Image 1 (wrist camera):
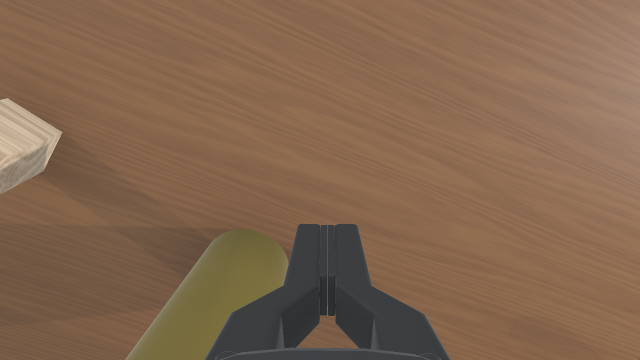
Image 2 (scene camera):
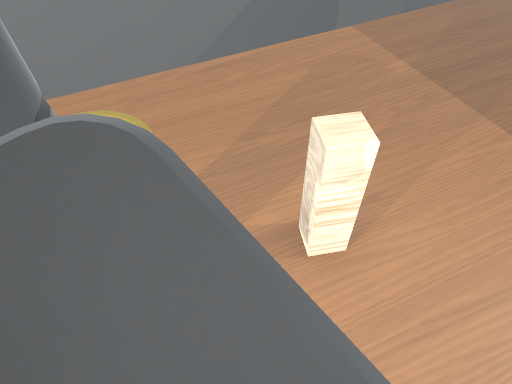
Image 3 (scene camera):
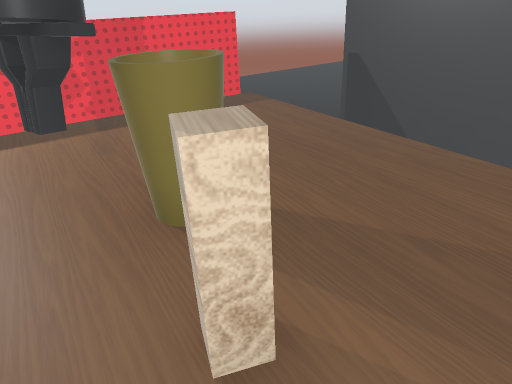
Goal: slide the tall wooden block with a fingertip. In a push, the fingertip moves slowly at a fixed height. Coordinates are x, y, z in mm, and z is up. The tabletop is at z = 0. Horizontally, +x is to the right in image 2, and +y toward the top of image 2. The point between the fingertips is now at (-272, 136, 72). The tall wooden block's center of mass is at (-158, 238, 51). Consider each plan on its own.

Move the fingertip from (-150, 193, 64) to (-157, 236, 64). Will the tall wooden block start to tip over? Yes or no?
Yes

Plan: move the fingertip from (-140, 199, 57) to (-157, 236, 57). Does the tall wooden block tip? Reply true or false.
true

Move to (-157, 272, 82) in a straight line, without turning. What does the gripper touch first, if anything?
The tall wooden block

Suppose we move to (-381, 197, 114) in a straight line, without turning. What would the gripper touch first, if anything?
Nothing

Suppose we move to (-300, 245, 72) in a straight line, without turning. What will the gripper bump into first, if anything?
The cup
